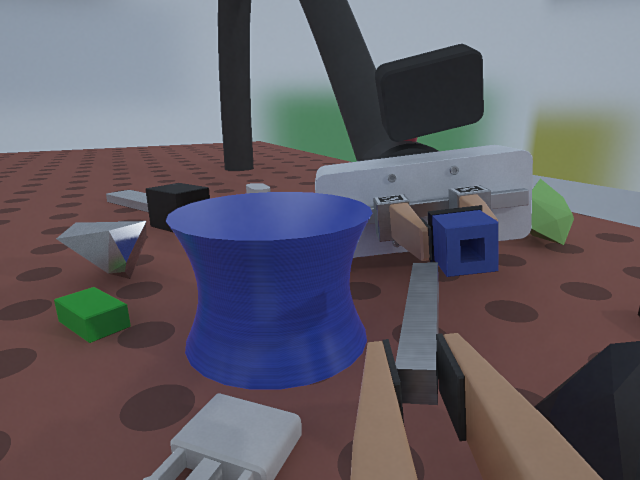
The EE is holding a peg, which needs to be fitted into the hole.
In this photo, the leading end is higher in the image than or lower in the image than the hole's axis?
lower
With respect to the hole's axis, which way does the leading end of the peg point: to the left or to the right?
right
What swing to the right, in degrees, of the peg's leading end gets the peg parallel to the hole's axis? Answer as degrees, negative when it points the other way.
-14
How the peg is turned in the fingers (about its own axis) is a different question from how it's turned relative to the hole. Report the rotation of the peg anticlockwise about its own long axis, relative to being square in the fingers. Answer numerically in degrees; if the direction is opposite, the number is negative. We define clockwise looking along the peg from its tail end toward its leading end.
0
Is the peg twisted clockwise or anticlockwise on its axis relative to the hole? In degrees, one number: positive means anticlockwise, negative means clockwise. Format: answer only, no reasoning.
0
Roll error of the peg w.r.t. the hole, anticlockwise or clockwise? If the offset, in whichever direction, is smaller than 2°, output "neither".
neither
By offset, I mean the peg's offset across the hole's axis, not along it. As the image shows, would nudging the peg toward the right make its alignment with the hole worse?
No
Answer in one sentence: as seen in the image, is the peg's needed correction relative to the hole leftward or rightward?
Its needed correction is rightward.
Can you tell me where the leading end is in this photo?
(425, 274)
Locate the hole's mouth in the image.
(472, 250)
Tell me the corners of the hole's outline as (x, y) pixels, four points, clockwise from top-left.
(460, 240), (484, 237), (484, 260), (460, 263)
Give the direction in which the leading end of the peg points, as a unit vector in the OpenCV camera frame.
[0.25, -0.30, 0.92]
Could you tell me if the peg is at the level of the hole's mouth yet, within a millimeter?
no
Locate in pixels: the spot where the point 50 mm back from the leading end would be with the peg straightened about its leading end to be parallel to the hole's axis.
(474, 352)
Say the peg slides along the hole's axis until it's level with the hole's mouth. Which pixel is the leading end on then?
(414, 255)
